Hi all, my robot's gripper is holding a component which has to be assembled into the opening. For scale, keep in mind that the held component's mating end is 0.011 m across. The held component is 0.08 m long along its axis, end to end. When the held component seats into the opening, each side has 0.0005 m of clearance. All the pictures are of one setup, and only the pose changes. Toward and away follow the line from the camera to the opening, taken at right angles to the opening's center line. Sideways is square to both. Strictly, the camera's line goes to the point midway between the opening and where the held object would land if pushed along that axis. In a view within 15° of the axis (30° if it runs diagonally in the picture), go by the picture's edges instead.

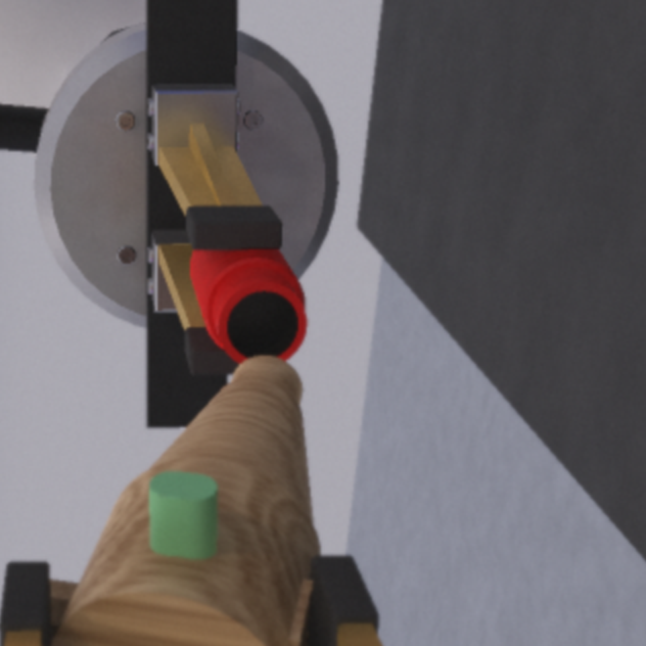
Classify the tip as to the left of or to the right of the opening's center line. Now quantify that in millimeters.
left, 3.0 mm
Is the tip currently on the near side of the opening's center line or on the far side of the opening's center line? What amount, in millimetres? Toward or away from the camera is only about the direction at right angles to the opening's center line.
far side, 3.0 mm
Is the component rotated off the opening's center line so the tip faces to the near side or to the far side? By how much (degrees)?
near side, 4°
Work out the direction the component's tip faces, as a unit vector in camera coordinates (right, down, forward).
[0.25, -0.57, 0.78]

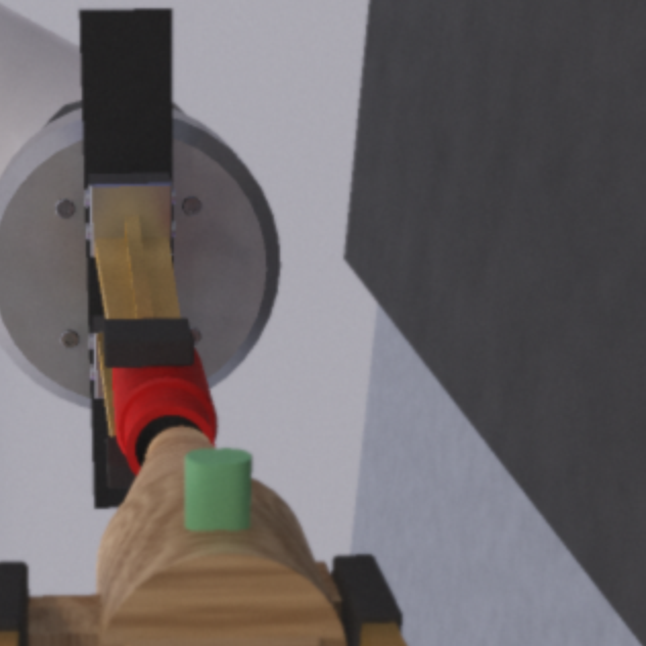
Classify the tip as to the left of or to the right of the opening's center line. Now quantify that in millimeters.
right, 1.3 mm
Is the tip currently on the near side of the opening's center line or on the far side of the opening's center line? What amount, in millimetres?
near side, 1.0 mm
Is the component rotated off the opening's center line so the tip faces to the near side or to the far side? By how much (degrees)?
far side, 1°
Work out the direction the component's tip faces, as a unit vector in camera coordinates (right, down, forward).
[-0.04, -0.37, 0.93]

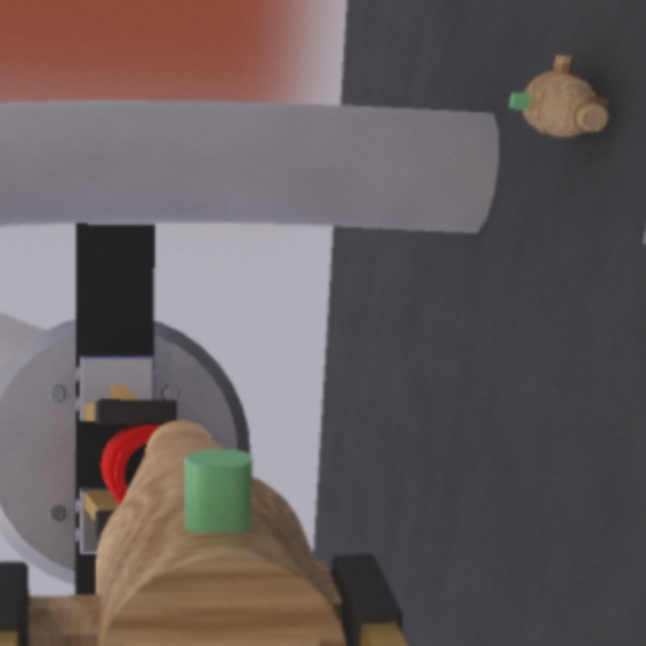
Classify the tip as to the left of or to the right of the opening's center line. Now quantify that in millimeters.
right, 1.4 mm
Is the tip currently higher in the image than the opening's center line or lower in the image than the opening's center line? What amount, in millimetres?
higher, 5.0 mm
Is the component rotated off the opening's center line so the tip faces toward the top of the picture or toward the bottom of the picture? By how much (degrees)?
up, 19°
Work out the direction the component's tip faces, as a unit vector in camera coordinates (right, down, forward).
[-0.04, -0.39, 0.92]

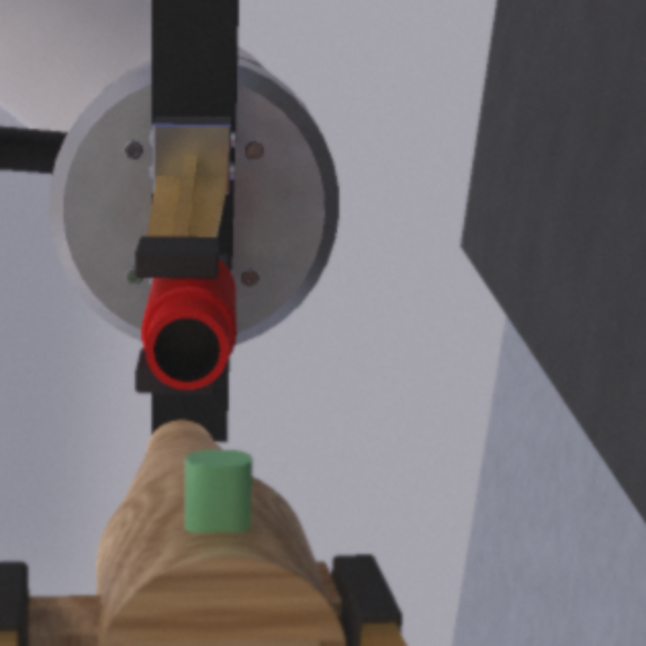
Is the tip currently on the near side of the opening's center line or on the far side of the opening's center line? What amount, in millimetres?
far side, 7.7 mm
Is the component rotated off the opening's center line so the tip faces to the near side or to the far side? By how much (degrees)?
far side, 1°
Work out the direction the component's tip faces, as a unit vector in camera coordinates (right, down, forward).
[-0.04, -0.39, 0.92]

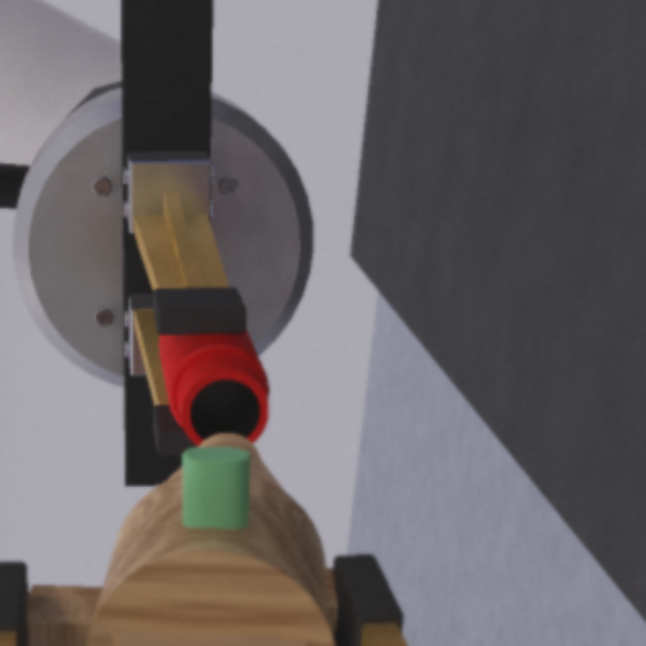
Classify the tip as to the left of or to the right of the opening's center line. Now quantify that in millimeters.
left, 2.0 mm
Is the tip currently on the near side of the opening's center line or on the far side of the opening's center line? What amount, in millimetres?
far side, 3.9 mm
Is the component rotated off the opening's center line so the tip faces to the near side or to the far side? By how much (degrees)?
far side, 4°
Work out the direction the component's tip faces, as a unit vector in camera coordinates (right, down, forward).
[0.09, -0.35, 0.93]

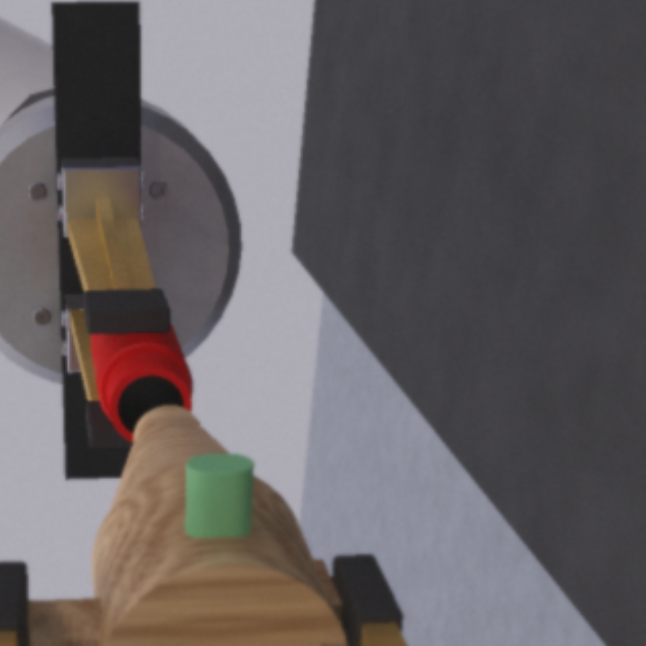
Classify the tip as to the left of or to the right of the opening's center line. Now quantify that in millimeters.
right, 1.4 mm
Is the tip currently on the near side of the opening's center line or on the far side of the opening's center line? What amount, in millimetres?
near side, 4.0 mm
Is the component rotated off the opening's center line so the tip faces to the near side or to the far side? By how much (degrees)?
near side, 2°
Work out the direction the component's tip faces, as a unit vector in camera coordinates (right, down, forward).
[-0.07, -0.44, 0.90]

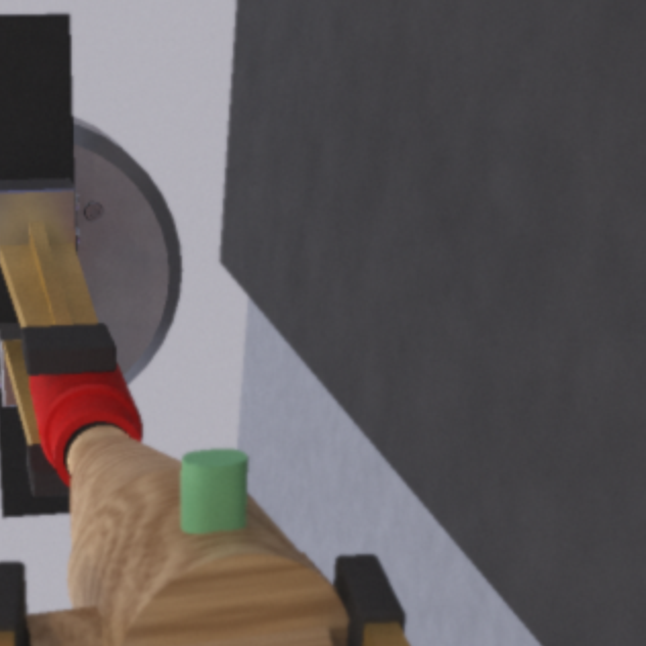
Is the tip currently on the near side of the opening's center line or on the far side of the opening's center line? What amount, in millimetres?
near side, 2.8 mm
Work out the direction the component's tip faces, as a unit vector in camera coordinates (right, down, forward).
[-0.25, -0.37, 0.89]

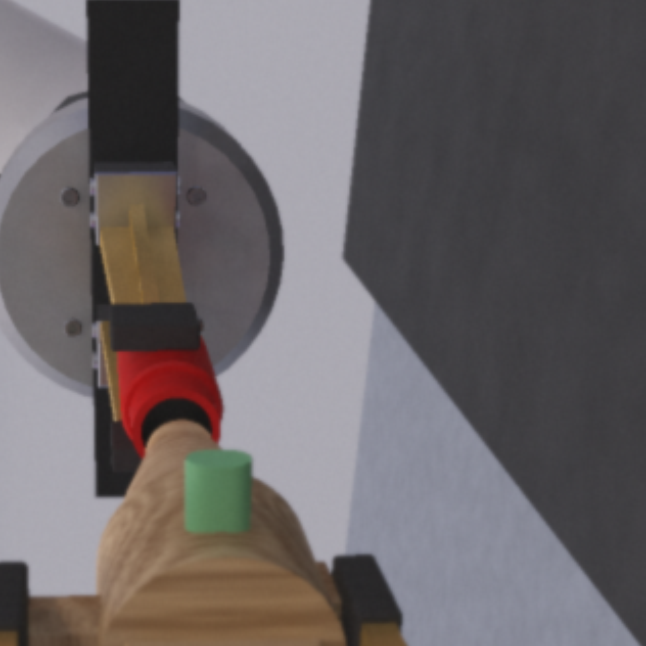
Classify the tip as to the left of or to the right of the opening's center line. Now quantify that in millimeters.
0.0 mm
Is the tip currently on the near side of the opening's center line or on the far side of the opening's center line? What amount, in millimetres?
0.0 mm
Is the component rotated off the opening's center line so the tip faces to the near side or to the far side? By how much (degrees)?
0°
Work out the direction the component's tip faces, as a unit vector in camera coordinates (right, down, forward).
[-0.04, -0.39, 0.92]
